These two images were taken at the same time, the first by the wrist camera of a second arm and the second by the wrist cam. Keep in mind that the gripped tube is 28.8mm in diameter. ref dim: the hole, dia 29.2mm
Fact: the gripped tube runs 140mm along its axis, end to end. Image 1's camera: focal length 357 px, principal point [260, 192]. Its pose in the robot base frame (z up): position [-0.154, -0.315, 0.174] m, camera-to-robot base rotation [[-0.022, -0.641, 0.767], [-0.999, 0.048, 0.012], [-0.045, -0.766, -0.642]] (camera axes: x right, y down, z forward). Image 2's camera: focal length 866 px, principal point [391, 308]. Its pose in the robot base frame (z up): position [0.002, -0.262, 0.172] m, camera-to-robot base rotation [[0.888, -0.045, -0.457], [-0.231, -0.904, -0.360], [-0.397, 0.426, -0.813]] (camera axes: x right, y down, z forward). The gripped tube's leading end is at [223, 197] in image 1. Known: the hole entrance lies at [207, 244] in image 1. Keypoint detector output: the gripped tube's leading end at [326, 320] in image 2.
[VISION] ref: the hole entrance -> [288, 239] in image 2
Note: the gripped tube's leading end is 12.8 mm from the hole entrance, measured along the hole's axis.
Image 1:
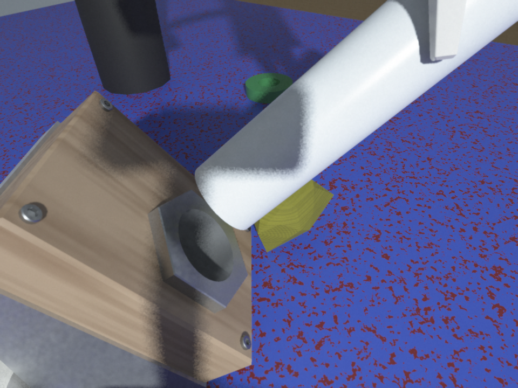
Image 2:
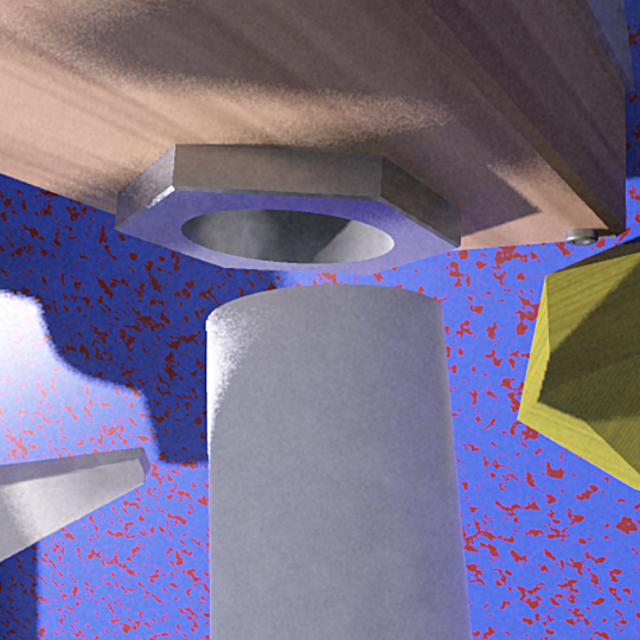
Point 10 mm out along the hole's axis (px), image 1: [228, 232]
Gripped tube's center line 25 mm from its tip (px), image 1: [275, 155]
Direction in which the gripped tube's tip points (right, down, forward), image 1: [-0.75, 0.60, 0.29]
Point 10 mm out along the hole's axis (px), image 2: [284, 310]
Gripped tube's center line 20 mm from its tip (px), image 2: [334, 484]
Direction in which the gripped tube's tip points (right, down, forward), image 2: [-0.07, -0.96, 0.28]
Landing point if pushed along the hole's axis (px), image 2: [331, 219]
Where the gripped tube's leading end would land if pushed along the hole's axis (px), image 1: [198, 213]
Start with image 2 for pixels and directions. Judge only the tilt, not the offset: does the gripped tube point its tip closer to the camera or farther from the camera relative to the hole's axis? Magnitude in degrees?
7° farther
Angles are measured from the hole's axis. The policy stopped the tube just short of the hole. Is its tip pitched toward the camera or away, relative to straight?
Its tip is pitched away from the camera.
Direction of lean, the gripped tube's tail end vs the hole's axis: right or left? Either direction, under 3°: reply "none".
Right
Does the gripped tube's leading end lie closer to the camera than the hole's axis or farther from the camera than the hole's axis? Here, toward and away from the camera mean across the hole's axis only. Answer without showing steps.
Closer
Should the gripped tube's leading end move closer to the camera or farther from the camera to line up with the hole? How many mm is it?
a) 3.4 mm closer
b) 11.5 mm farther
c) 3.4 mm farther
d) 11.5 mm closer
b
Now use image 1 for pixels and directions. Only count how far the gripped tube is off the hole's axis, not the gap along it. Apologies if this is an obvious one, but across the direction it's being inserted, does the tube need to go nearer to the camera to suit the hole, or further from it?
nearer
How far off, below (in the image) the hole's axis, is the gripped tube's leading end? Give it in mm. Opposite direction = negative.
-11.6
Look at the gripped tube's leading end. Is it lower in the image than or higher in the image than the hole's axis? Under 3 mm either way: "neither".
Higher
